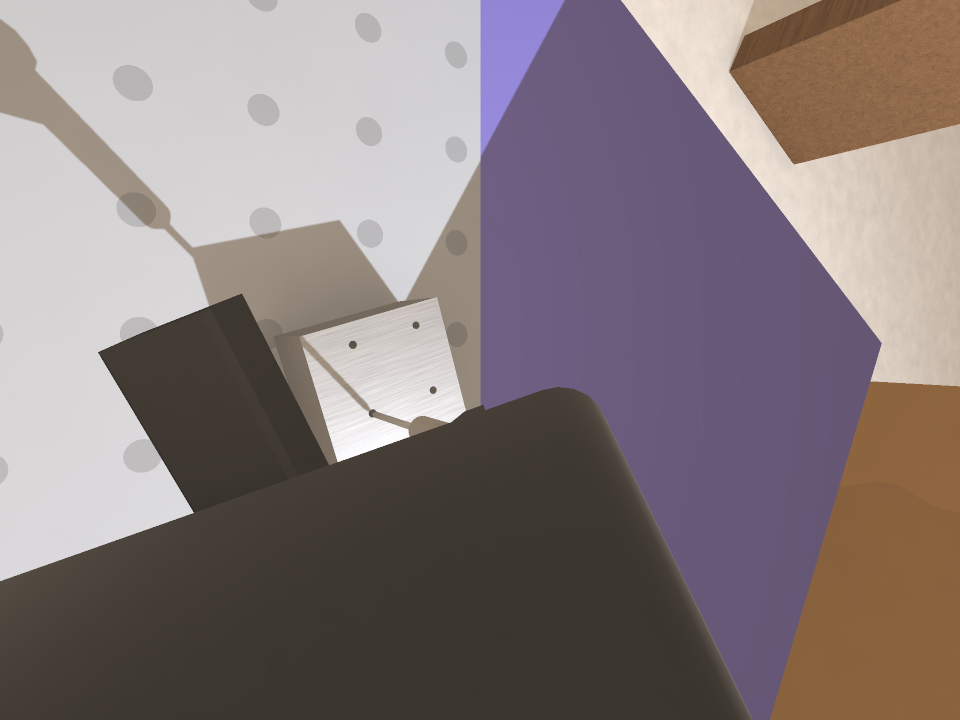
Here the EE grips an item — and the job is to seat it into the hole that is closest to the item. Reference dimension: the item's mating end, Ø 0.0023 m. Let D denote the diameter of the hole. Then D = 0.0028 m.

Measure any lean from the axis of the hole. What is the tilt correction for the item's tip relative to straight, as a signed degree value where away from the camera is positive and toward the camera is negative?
-2°

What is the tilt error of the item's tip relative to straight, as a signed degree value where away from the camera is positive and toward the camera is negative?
+2°

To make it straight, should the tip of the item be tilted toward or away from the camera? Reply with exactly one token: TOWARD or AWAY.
TOWARD
